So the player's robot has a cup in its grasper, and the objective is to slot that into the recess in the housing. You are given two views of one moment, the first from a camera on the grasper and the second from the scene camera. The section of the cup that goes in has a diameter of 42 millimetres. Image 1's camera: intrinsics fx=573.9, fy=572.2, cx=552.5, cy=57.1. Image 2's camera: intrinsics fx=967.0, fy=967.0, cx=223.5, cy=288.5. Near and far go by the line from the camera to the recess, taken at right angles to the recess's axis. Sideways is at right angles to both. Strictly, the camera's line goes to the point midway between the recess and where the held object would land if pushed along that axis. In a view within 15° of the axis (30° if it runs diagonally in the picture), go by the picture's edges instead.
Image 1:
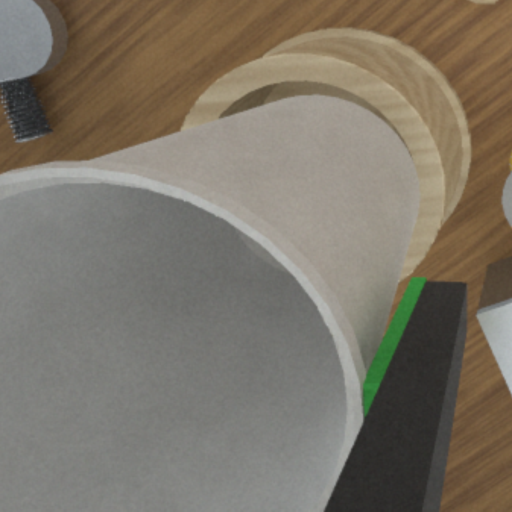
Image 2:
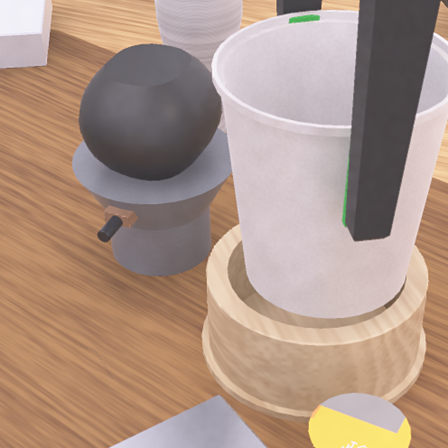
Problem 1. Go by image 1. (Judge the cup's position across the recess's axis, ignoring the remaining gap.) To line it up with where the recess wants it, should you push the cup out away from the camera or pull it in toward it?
Push out
